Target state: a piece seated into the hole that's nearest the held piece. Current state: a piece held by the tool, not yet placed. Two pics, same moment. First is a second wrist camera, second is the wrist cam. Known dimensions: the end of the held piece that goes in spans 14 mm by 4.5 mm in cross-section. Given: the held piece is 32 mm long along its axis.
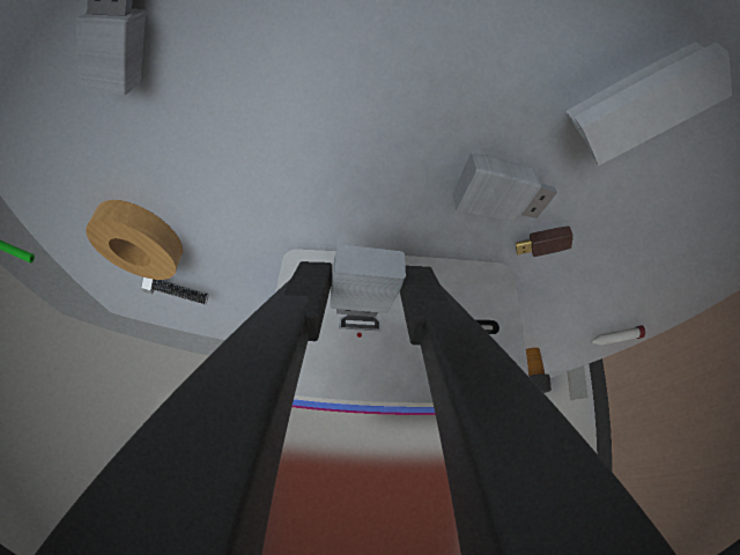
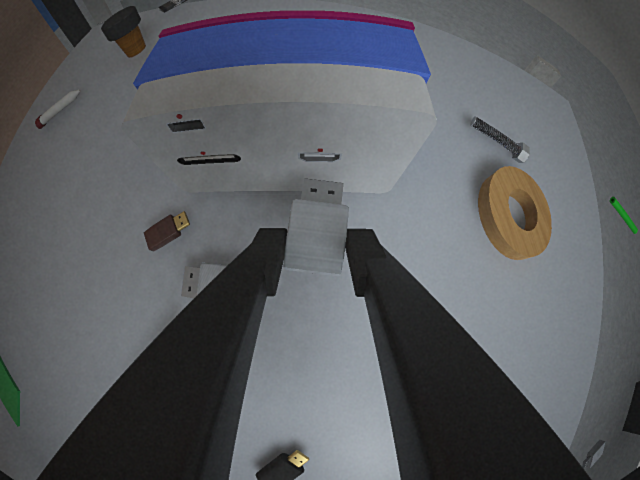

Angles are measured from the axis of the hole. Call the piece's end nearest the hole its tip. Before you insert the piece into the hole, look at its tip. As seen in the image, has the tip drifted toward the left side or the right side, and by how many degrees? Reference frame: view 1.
The left side, 7 degrees
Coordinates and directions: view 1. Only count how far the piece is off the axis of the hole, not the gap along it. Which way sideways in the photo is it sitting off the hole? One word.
left
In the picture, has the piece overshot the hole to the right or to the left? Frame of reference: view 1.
It has overshot to the left.
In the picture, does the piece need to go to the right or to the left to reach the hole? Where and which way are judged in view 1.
It needs to go to the right.
